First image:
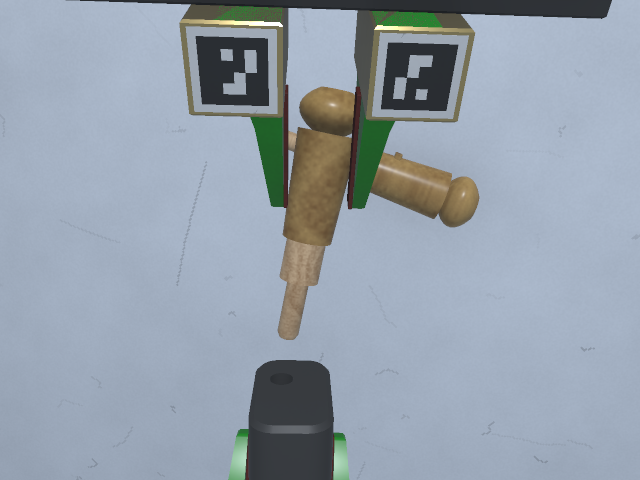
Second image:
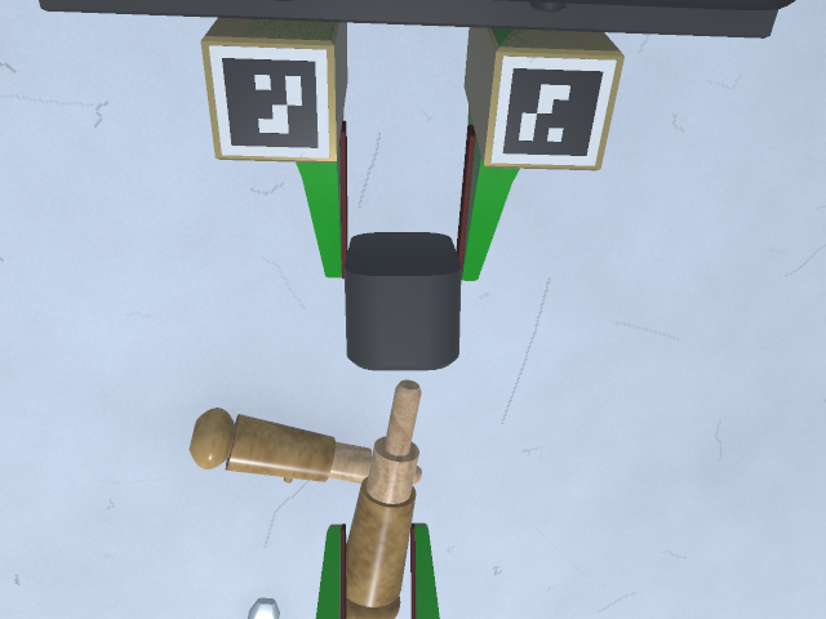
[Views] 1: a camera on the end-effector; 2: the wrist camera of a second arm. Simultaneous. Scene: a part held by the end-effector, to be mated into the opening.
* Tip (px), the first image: [287, 336]
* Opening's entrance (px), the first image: [281, 378]
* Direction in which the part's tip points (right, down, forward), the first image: [-0.20, 0.96, 0.20]
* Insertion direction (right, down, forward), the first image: [-0.03, 0.96, 0.27]
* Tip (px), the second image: [409, 384]
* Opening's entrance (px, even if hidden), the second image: [416, 329]
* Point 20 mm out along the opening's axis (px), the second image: [415, 420]
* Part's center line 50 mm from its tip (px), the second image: [370, 577]
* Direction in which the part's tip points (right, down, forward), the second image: [0.18, -0.92, -0.36]
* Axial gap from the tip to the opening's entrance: 12 mm
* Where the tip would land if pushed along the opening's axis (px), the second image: [409, 329]
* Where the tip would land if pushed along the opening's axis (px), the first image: [286, 378]
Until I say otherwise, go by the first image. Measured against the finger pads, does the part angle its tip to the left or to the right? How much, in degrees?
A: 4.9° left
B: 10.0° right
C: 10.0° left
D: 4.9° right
C
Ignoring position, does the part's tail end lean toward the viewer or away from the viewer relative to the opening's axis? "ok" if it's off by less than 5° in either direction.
ok
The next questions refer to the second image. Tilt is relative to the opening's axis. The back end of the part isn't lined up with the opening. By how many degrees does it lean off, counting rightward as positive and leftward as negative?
-10.1°
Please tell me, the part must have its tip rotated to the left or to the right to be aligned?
To the left.
